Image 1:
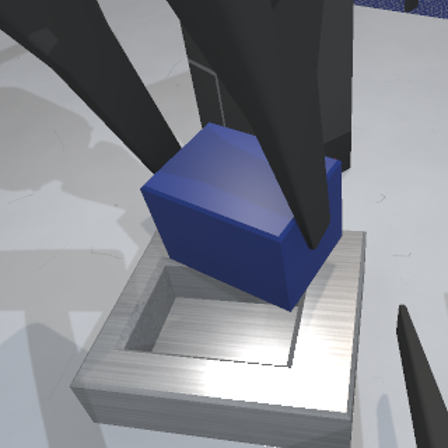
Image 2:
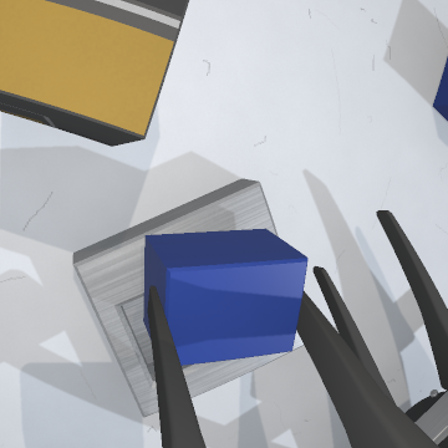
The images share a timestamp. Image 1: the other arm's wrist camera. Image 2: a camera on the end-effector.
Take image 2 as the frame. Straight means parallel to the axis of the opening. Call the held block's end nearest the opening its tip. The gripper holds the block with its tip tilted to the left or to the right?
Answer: The tip is tilted to the left.

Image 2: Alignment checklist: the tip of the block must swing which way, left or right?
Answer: right

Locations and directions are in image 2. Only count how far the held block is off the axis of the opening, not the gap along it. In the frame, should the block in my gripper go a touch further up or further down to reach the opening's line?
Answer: down

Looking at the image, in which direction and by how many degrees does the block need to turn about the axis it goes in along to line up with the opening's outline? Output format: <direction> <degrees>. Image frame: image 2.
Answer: counterclockwise 22

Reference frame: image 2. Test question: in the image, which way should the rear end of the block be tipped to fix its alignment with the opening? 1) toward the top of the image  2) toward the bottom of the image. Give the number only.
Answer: 1

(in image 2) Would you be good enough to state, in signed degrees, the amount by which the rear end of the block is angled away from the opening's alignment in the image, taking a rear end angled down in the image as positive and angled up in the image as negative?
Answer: +7°

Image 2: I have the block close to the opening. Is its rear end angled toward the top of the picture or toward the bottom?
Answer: Bottom
